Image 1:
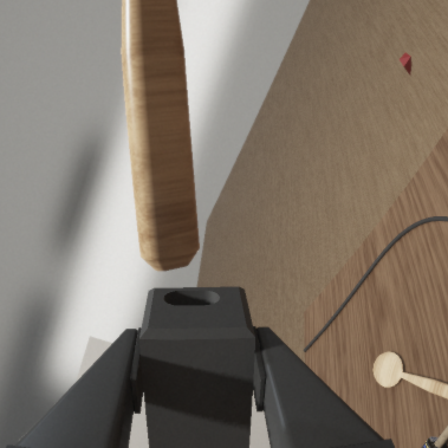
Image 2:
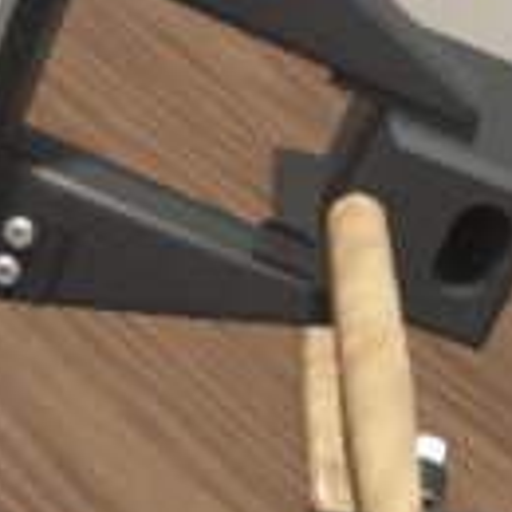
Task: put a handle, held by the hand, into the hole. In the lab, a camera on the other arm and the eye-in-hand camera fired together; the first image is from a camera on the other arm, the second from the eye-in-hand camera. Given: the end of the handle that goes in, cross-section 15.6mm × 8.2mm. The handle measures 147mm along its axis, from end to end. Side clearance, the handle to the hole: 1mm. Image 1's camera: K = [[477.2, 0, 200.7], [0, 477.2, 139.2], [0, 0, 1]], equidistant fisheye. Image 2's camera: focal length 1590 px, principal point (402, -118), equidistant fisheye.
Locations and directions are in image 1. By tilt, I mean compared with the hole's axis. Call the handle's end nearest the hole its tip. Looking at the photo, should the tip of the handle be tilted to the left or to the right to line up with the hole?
To the left.

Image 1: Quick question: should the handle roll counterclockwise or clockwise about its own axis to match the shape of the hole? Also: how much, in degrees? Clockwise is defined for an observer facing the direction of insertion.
clockwise, 24°

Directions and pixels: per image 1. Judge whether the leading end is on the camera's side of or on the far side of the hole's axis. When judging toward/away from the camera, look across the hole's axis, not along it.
camera's side

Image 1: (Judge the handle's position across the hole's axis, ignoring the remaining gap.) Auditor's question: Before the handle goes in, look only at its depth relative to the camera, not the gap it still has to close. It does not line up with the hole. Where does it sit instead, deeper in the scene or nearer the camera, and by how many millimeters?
Nearer the camera, 21.8 mm

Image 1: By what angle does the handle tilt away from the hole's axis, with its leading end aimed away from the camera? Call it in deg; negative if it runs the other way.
-3

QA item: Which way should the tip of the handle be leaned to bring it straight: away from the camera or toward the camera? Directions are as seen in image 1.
The tip should be leaned 3° away from the camera.

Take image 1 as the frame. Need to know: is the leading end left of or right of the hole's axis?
left
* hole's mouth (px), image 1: (191, 297)
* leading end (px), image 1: (171, 266)
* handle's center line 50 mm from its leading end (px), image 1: (154, 67)
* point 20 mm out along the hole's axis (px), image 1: (190, 238)
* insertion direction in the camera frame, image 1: [0.01, 0.99, 0.16]
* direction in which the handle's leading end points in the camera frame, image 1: [0.07, 0.99, 0.11]
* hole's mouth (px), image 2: (472, 251)
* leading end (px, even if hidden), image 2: (355, 234)
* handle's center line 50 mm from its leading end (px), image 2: (375, 400)
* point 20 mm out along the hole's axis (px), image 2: (479, 309)
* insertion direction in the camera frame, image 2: [-0.01, -0.22, 0.98]
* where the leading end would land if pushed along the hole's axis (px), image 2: (358, 178)
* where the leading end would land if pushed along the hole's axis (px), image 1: (174, 334)
